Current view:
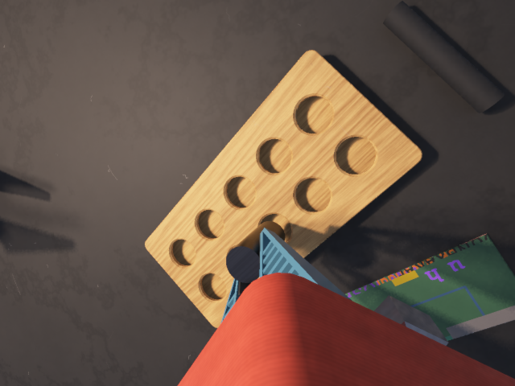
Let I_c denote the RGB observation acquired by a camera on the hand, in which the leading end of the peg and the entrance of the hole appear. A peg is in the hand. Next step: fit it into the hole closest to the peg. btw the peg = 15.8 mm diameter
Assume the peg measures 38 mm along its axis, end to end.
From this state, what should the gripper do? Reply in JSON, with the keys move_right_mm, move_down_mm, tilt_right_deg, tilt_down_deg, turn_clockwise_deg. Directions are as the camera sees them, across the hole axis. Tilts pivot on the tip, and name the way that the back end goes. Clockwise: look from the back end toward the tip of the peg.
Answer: {"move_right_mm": 0.5, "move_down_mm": -0.8, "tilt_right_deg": 0, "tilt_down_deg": 0, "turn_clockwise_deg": 0}
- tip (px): x=270, y=235
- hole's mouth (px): x=274, y=230
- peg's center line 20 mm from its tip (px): x=258, y=248
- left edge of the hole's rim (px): x=259, y=228
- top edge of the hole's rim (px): x=275, y=214
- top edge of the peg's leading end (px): x=270, y=221
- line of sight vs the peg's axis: 25 degrees
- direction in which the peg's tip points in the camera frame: [0.34, -0.17, 0.93]
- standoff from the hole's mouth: 6.8 mm
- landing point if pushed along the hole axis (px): x=274, y=231
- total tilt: 0 degrees
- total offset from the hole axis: 0.9 mm
